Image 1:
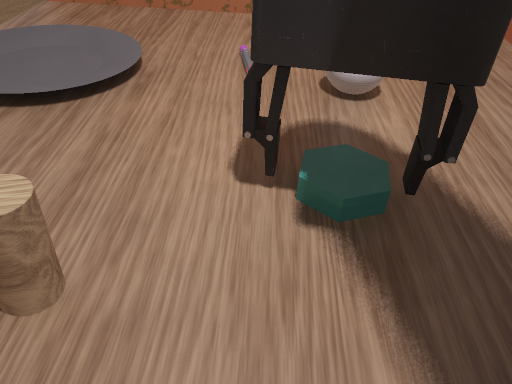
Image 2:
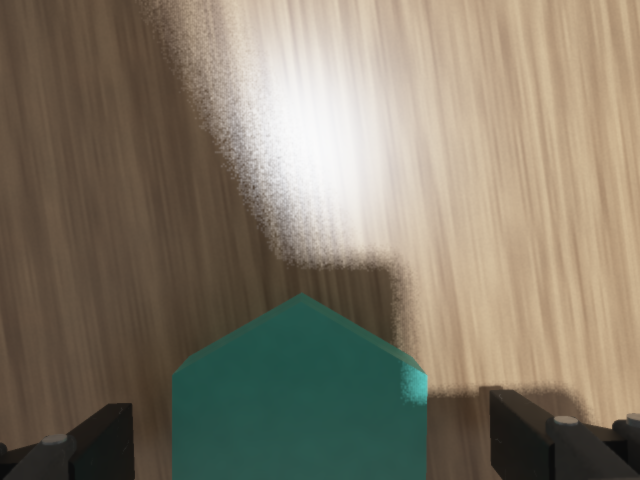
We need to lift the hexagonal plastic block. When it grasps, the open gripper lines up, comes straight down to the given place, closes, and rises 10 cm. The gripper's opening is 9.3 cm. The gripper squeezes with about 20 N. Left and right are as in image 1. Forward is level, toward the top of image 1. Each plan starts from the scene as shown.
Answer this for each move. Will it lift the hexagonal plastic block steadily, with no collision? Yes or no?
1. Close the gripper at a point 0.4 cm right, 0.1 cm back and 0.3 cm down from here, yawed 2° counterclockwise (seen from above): Yes
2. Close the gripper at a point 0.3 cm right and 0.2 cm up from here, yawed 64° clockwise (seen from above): Yes
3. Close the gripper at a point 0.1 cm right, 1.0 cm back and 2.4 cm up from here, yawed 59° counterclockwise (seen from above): No
